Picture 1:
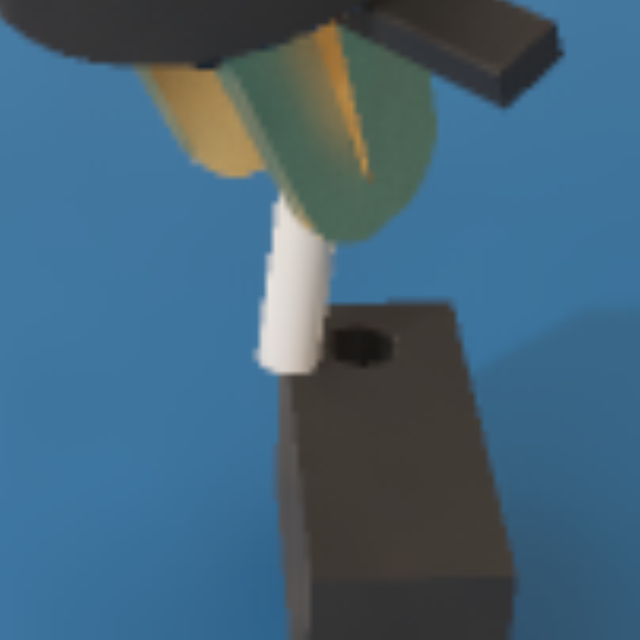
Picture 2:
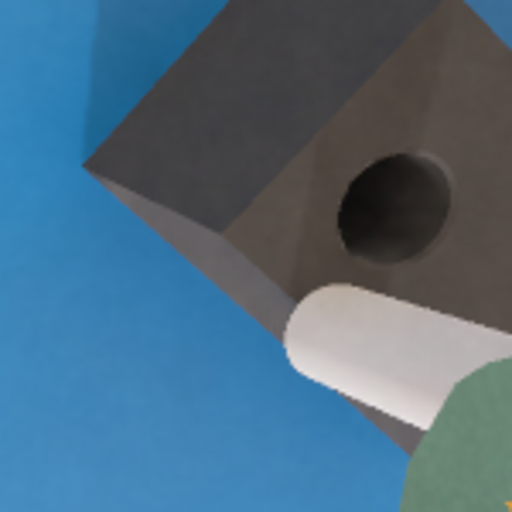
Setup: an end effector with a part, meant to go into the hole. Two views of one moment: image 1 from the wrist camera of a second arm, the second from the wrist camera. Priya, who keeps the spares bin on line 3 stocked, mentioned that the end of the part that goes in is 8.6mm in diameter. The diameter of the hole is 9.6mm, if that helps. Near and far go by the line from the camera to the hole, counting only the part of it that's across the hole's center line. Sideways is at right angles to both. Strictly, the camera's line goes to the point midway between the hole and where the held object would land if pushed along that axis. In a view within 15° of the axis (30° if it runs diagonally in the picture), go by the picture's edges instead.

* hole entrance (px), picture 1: (361, 344)
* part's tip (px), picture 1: (288, 357)
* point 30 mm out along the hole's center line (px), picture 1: (371, 162)
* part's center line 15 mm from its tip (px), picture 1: (300, 267)
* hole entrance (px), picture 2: (397, 211)
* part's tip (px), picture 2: (332, 332)
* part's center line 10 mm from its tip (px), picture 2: (409, 361)
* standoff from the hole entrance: 1 mm
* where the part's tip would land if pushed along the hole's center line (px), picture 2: (329, 330)
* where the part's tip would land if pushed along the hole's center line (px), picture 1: (287, 360)

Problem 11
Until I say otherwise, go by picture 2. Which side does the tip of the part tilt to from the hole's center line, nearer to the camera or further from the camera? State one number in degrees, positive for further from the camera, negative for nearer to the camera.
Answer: -1

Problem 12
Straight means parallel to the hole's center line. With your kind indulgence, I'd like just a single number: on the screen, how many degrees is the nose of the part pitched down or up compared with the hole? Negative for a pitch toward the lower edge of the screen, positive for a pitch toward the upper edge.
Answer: -5°

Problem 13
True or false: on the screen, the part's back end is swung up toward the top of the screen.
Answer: True

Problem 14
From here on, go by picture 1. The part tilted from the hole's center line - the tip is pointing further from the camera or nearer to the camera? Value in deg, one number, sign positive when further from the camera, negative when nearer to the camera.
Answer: -1
